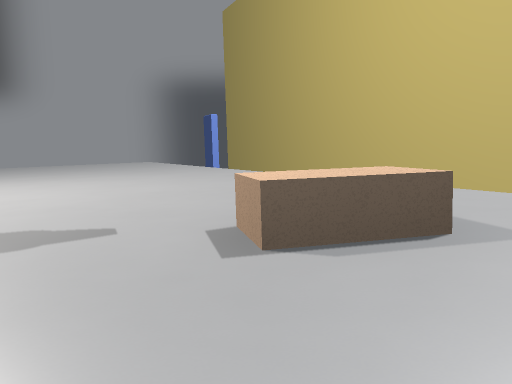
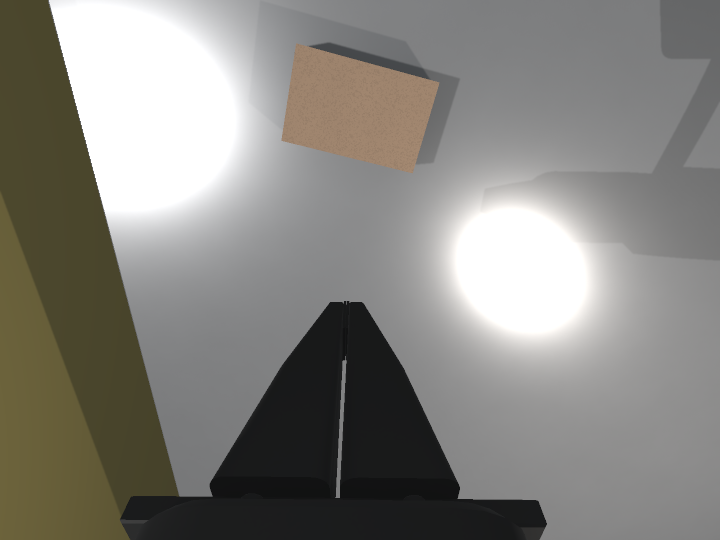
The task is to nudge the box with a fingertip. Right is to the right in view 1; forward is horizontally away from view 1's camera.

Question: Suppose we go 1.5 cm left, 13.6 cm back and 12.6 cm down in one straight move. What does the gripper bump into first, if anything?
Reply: Nothing
